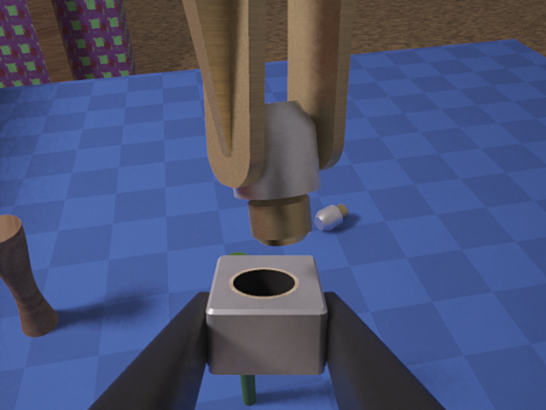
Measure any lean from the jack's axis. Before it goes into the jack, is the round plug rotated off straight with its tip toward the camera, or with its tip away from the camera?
It's rotated with its tip toward the camera.
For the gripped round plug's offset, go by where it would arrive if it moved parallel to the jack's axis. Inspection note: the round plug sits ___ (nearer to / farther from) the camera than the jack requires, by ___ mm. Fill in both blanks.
Farther from, 1.8 mm
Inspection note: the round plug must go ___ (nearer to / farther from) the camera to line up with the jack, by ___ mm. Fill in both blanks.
Nearer to, 1.8 mm
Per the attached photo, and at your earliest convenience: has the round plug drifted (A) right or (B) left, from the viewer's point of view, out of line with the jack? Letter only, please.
A
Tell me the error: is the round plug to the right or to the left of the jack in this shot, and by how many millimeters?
To the right, 5.2 millimeters
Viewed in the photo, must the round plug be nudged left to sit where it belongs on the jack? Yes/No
Yes
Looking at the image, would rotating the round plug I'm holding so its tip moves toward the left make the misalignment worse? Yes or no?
No
